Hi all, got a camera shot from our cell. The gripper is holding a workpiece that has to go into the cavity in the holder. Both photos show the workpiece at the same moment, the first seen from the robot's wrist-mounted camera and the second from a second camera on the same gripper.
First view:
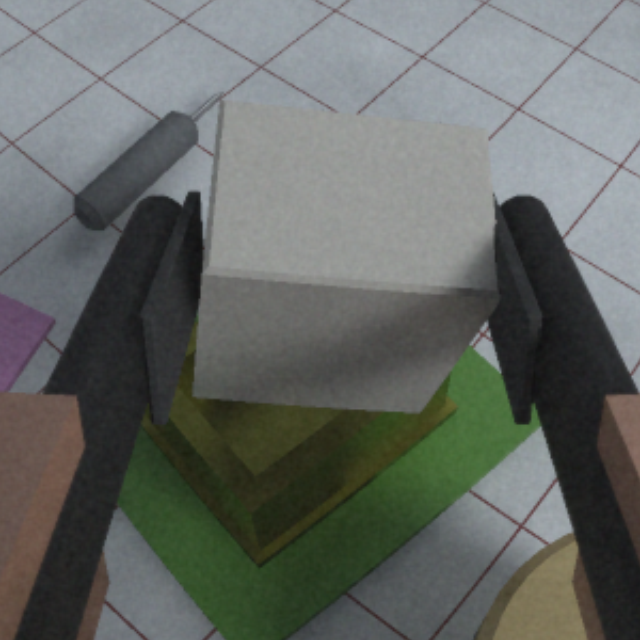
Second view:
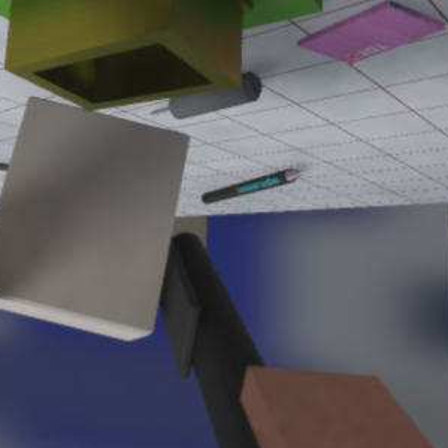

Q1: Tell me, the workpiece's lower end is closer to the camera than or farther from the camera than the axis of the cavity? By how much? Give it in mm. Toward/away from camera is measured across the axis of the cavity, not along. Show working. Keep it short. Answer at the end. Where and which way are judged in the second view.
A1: The second view: leading end at [103, 136], cavity at [121, 78]
The first view: leading end at [309, 334], cavity at [291, 363]
Let g be the gap along the axis, d the offset away from the second view's camera, and s the offset to the right in the second view
s ≈ -3.6 mm
In the second view it looks 14.7 mm out along the axis: 0.93 g + 0.36 d = 14.7
In the first view it looks 4.8 mm out along the axis: 0.49 g + 0.87 d + 0.01 s = 4.8
Solving: g = 17.5 mm, d = -4.3 mm
=> 4.3 mm closer

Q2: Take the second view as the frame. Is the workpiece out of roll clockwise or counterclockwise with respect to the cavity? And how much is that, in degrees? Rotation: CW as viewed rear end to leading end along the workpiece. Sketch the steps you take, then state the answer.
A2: Across its leading end, its midline runs from [33, 118] to [174, 153]
Matched to the cavity, that would run from [49, 140] to [167, 131]
So it's rolled about 41° clockwise
=> 41° clockwise

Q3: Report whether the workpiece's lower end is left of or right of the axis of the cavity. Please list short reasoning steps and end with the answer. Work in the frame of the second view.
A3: Leading end at [103, 136], cavity at [121, 78]
Gap along the axis ≈ 17.4 mm
Pushed straight in, it lands at [108, 71]
Its miss has a component of 13.9 px left
Scale that way ≈ 3.82 px/mm
Offset = 13.9 / 3.82 = 3.6 mm
=> Left

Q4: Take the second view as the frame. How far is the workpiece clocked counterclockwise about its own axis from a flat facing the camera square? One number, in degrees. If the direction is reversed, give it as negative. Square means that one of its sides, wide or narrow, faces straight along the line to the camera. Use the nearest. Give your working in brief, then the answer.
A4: Across its leading end, its midline runs from [33, 118] to [174, 153]
Square to the camera, that would run from [33, 119] to [174, 153]
So it's rolled about 1° clockwise
=> -1

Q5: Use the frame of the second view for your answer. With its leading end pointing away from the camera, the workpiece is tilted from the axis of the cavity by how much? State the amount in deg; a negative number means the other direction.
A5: 8

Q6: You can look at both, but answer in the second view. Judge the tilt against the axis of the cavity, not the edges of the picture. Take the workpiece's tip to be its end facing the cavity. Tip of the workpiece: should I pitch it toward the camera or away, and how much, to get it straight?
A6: Toward, 8°

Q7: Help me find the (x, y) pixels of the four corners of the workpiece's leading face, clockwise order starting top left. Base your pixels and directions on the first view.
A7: [208, 259], [411, 277], [414, 410], [197, 394]

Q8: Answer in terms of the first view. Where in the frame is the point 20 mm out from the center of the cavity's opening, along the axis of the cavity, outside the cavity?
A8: [286, 307]

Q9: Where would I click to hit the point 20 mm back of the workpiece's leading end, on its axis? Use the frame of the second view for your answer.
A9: [85, 210]

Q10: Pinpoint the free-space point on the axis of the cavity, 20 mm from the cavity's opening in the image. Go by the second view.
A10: [116, 151]

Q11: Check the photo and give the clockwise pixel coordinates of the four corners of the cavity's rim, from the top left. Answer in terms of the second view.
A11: [30, 72], [160, 42], [214, 83], [93, 104]

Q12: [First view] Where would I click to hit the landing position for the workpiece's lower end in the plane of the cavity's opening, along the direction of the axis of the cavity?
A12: [311, 381]
